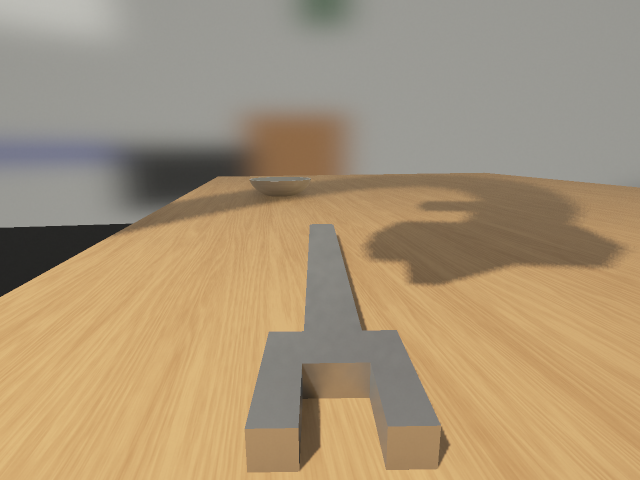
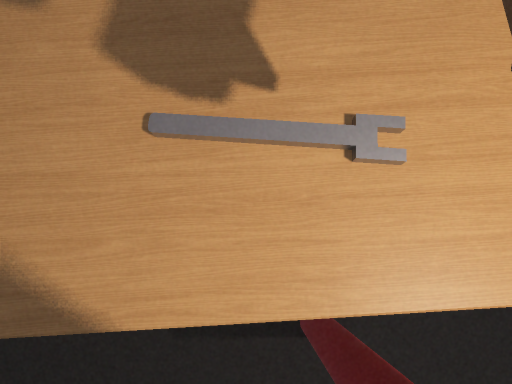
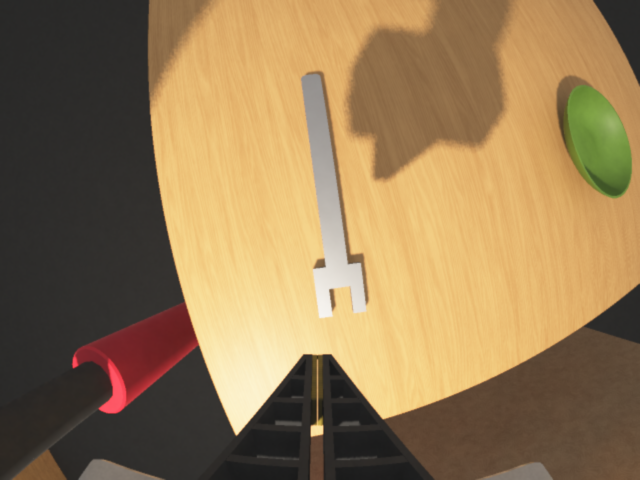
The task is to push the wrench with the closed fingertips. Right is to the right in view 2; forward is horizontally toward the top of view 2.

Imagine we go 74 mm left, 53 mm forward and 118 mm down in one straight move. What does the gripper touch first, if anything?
Nothing
